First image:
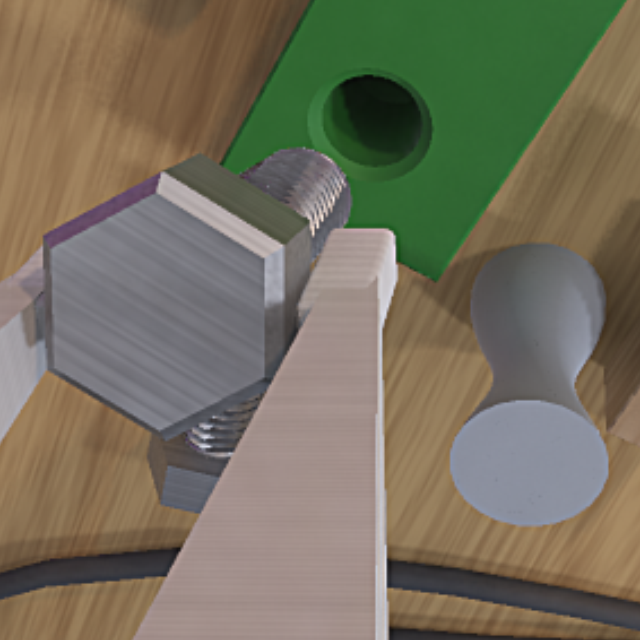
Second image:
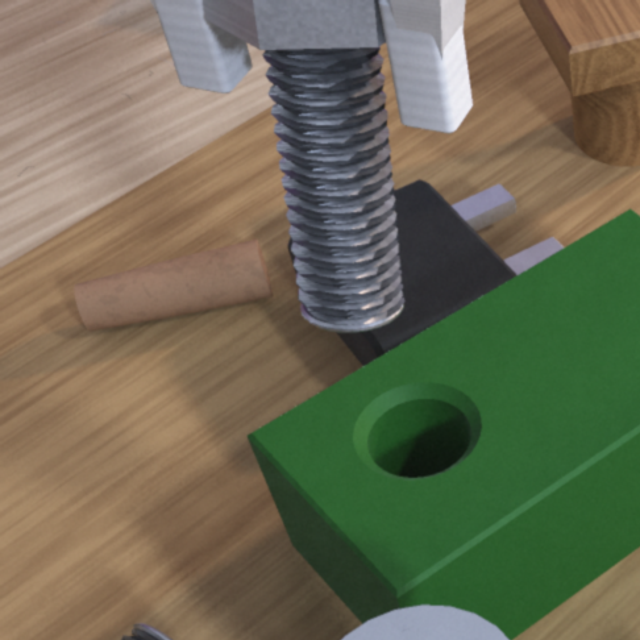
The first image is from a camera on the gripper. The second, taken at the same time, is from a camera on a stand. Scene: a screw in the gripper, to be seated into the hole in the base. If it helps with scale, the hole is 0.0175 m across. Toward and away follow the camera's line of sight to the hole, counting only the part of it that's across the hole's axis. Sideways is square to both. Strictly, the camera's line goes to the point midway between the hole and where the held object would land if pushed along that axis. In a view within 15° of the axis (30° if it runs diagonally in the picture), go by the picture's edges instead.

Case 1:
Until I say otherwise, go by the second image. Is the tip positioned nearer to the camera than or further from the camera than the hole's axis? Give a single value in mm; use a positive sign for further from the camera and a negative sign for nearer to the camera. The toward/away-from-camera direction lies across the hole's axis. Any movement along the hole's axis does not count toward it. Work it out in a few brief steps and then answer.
The second image: tip at (352, 308), hole at (417, 429)
The first image: tip at (301, 197), hole at (370, 126)
Let g be the gap along the axis, d the offset away from the second image's camera, and s the offset to the right in the second image
s ≈ -4.8 mm
In the second image it looks 20.1 mm out along the axis: 0.67 g + 0.74 d + 0.01 s = 20.1
In the first image it looks 13.7 mm out along the axis: 0.44 g - 0.47 d - 0.76 s = 13.7
Solving: g = 26.4 mm, d = 3.3 mm
So: +3.3

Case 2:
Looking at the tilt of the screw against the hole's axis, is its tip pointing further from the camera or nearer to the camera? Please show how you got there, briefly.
Tip at (352, 308)
30 mm back along its center line: (330, 117)
If it were straight, that would be at (306, 147)
The difference has a component of 31.4 px further from the camera
At about 4.46 px/mm, that's 31.4 / 4.46 = 7.0 mm
Its rear end leans asin(7.0 / 30) = 13° that way, so its tip points nearer to the camera
So: Nearer

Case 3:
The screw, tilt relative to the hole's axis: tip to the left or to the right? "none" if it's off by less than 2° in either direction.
Left
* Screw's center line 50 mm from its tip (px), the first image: (180, 295)
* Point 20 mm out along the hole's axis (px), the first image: (348, 179)
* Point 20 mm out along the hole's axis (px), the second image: (396, 346)
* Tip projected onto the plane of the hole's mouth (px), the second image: (385, 421)
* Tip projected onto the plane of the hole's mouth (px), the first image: (335, 125)

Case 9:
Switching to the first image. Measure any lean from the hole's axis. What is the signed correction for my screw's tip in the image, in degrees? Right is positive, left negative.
-8°

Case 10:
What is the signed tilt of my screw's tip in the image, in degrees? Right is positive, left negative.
8°
